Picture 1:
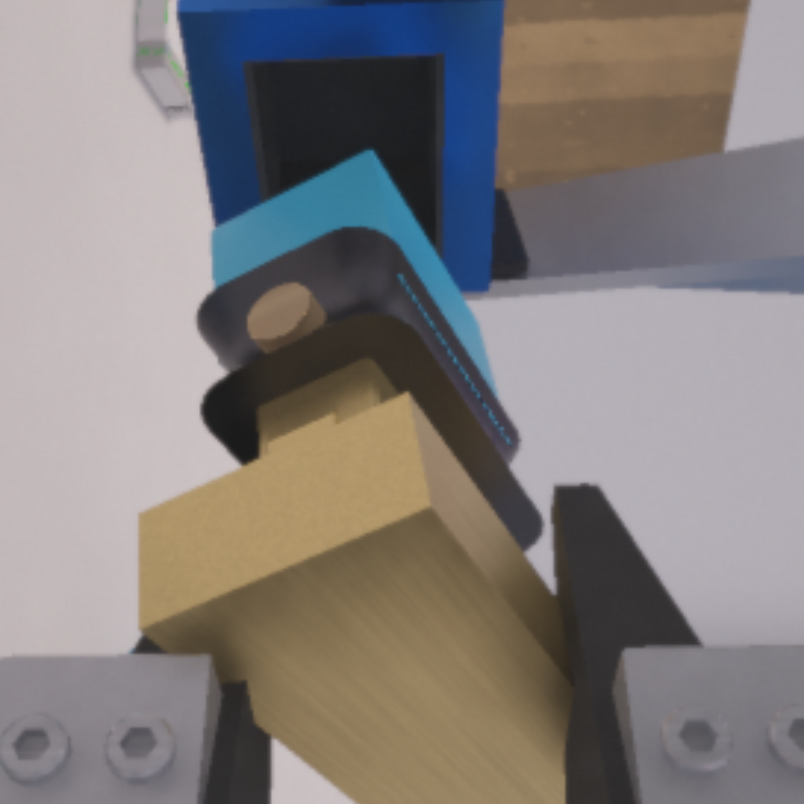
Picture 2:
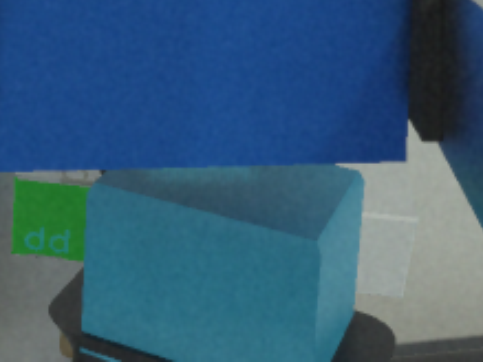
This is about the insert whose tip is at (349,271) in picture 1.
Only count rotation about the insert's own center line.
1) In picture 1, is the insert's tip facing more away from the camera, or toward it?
away
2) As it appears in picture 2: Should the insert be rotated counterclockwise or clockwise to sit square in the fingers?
counterclockwise
